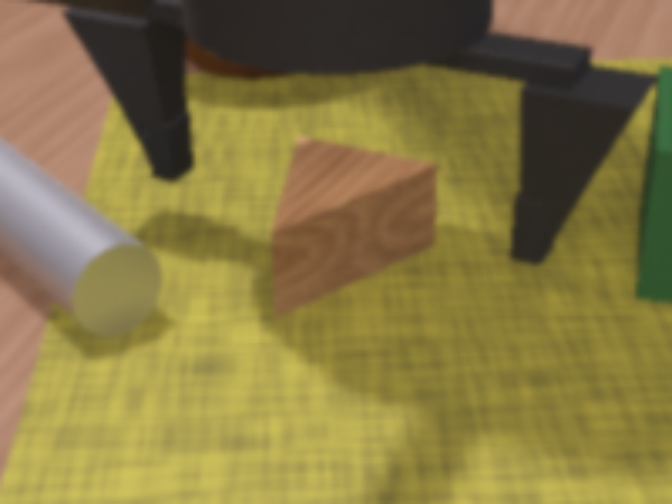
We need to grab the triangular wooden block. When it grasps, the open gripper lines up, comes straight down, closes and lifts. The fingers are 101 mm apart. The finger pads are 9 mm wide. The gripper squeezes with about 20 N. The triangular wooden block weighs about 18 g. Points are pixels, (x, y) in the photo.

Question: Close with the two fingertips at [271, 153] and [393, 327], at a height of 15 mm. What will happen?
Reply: It's held firmly, and lifts cleanly.
